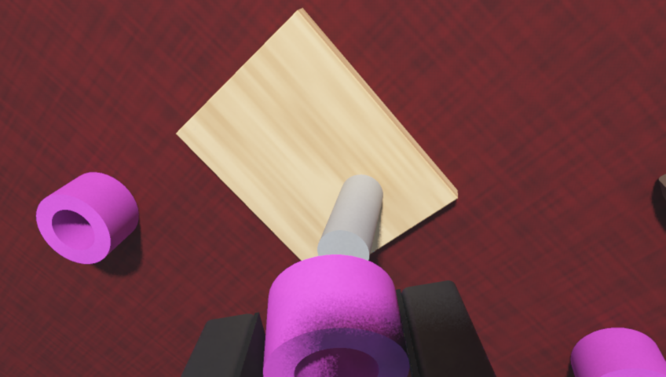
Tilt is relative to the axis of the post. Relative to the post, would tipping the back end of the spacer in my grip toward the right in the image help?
No
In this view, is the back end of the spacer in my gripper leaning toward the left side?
No
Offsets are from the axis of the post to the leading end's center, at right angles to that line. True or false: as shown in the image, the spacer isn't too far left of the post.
True
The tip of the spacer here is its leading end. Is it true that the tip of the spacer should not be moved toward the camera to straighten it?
Yes
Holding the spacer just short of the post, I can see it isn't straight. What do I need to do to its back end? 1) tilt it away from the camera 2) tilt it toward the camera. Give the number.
2
